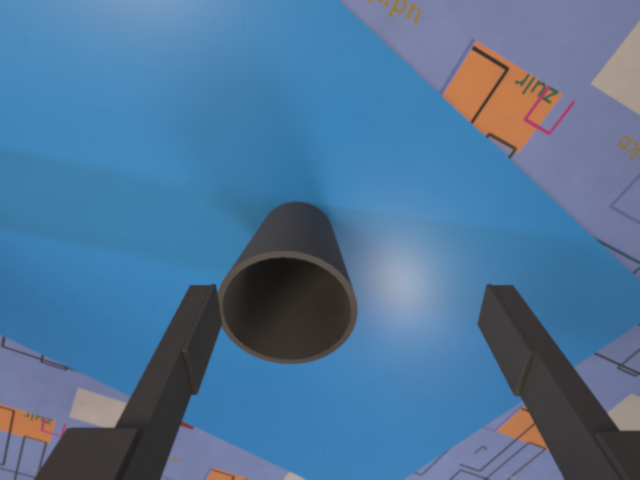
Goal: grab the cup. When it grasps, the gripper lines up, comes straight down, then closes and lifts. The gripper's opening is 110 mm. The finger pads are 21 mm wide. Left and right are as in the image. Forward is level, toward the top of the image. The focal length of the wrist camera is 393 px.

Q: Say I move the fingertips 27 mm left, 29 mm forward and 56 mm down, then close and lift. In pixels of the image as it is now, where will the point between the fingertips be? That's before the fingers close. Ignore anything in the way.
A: (292, 190)

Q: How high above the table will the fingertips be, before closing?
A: 65 mm

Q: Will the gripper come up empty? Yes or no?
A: Yes

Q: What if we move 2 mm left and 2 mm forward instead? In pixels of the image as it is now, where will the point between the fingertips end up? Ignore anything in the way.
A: (345, 300)

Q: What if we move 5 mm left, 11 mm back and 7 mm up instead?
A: (338, 334)

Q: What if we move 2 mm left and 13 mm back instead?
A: (344, 328)

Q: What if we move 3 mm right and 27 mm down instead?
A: (352, 269)
